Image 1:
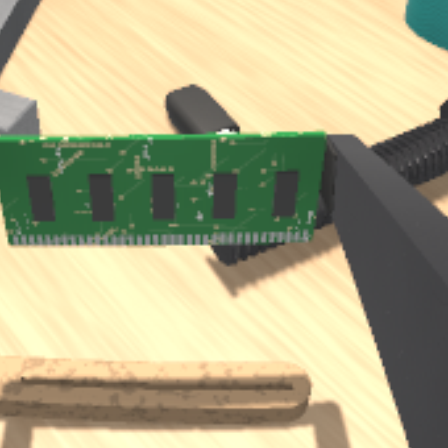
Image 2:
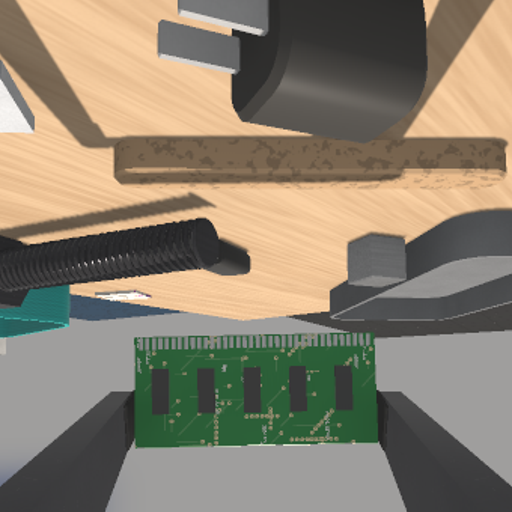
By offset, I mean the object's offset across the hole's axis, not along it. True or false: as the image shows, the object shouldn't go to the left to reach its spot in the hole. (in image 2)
True

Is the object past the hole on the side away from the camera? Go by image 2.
Yes

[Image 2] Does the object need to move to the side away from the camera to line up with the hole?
No
